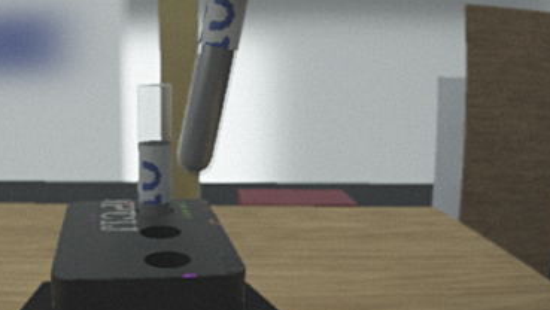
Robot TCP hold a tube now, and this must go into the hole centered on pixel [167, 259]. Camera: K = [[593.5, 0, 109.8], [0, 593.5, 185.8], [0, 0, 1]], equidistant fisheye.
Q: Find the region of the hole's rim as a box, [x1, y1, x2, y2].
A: [143, 251, 191, 268]
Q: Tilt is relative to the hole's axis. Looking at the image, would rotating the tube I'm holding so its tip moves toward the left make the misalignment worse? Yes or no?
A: Yes
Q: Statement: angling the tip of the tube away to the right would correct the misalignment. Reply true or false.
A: true
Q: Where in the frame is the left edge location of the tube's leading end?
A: (183, 173)
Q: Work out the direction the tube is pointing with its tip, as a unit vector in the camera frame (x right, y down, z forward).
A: [-0.16, 0.94, 0.31]
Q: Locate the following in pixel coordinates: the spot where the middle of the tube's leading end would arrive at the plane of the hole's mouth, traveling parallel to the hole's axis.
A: (191, 231)
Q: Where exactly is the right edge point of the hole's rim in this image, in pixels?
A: (191, 259)
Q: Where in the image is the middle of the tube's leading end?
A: (192, 174)
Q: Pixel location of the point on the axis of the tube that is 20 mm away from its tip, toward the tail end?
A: (210, 85)
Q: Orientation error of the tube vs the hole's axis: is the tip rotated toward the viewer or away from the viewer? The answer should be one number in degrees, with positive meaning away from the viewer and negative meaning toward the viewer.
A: +3
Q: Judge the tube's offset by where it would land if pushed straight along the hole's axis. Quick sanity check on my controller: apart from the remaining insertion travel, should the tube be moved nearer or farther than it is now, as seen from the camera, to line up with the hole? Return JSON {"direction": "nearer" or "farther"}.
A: {"direction": "nearer"}
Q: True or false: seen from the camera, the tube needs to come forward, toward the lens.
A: True
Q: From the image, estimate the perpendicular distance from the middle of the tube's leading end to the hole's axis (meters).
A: 0.018 m
